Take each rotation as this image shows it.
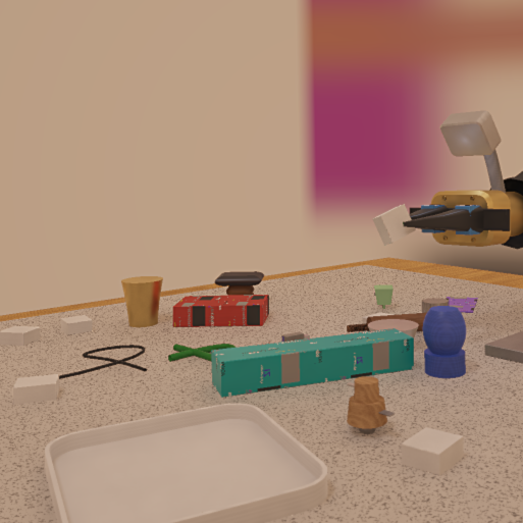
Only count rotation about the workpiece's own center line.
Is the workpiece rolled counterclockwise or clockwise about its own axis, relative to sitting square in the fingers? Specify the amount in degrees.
counterclockwise, 17°
